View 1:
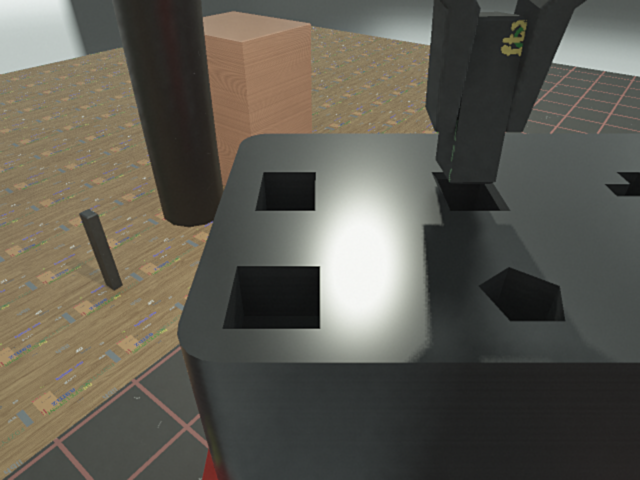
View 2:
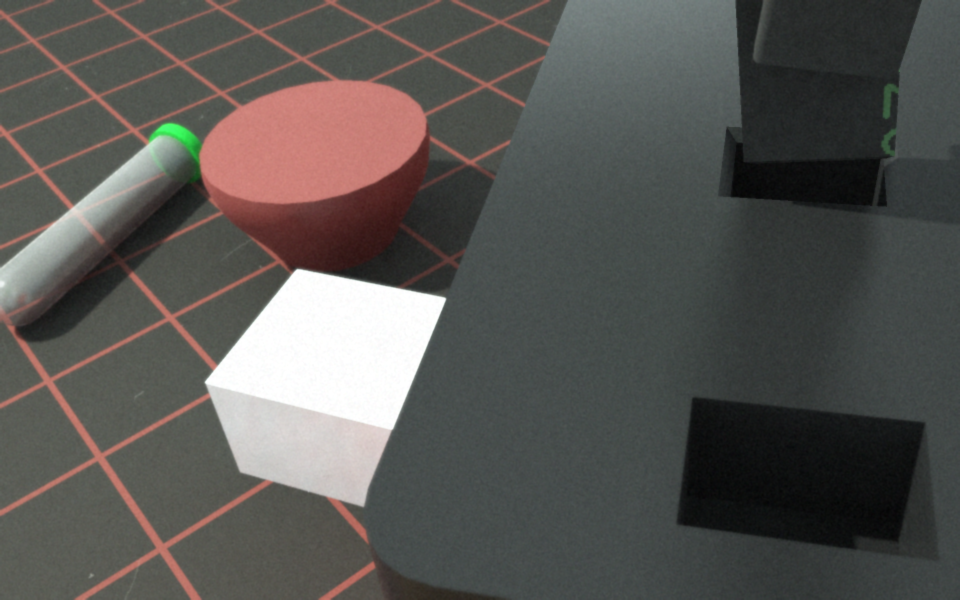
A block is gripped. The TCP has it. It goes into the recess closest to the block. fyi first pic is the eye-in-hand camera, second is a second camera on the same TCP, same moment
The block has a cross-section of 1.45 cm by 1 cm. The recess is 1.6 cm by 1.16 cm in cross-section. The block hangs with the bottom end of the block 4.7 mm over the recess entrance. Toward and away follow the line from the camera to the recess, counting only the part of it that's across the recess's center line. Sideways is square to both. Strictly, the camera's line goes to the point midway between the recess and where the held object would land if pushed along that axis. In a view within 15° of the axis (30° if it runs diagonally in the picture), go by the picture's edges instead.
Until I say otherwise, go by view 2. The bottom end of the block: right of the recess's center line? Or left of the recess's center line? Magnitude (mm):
0.5 mm right
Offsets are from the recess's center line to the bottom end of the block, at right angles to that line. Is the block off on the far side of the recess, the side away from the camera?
No
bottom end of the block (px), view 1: [463, 173]
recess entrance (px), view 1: [468, 190]
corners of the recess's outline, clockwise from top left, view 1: [437, 174], [482, 174], [503, 207], [452, 207]
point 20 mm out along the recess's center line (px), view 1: [486, 108]
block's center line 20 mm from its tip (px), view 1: [476, 84]
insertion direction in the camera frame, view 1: [0.00, 0.80, 0.59]
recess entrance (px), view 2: [809, 164]
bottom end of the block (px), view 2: [817, 138]
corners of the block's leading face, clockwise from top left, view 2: [755, 120], [881, 113], [885, 158], [752, 163]
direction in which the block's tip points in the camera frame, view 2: [0.21, 0.75, 0.63]
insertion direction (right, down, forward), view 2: [0.10, 0.75, 0.65]
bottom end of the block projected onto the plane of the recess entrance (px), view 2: [812, 176]
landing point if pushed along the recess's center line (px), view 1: [459, 190]
